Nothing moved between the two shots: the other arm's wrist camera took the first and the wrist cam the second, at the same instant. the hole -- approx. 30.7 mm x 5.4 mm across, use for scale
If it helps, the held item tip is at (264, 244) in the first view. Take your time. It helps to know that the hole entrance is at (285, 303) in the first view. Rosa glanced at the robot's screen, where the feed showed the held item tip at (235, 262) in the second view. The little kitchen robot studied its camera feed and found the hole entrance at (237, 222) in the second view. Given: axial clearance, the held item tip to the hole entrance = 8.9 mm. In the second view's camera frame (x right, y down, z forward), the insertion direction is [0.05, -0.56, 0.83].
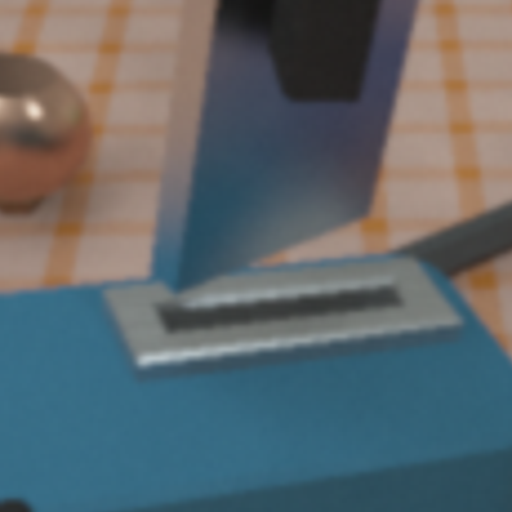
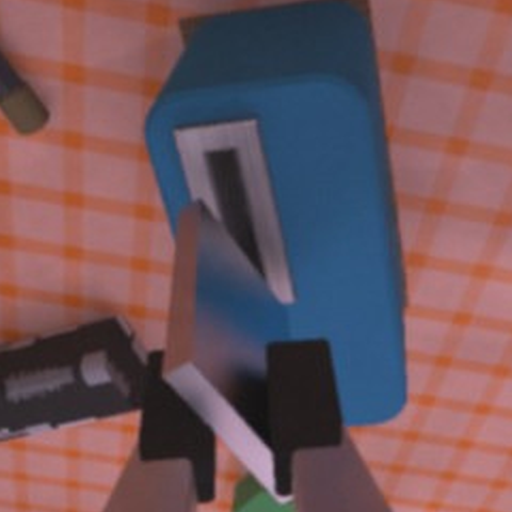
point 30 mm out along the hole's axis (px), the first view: (309, 79)
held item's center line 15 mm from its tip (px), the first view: (282, 141)
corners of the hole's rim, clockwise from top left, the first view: (157, 305), (392, 279), (408, 302), (170, 330)
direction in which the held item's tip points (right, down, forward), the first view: [-0.21, 0.73, 0.65]
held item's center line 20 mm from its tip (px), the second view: (236, 322)
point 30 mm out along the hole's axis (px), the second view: (213, 313)
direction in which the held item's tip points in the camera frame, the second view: [-0.10, -0.53, 0.84]
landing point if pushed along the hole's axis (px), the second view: (241, 238)
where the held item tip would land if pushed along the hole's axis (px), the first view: (258, 307)
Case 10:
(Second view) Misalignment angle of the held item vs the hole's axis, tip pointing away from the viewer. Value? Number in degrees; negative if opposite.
4
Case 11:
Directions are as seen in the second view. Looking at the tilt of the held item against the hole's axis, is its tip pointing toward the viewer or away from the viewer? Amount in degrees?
away, 4°
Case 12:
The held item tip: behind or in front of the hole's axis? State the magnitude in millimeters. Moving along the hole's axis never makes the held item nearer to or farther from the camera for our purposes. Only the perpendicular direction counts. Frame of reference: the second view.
behind, 3.2 mm
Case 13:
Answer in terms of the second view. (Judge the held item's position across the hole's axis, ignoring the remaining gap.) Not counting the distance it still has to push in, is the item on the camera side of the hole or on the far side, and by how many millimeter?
On the far side, 3.2 mm.
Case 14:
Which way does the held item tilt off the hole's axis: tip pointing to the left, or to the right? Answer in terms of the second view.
left
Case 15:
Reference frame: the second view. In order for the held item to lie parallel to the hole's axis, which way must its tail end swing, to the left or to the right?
left
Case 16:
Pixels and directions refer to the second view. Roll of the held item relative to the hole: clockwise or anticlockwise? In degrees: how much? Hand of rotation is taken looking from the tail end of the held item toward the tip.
anticlockwise, 21°
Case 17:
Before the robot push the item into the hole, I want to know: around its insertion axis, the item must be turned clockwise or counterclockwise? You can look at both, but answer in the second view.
Clockwise
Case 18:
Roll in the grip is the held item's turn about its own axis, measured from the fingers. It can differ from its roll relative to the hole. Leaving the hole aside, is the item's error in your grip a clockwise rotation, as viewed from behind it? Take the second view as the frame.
No
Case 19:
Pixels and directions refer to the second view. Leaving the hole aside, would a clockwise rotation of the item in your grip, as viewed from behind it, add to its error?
No
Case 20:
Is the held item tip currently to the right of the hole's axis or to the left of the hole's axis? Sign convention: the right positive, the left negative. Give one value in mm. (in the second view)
1.5
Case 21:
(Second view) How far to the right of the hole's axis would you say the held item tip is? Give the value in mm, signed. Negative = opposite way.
1.5
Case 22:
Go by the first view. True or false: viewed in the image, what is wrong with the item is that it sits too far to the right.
False
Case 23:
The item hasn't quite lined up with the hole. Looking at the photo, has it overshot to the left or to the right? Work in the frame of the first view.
It has overshot to the left.
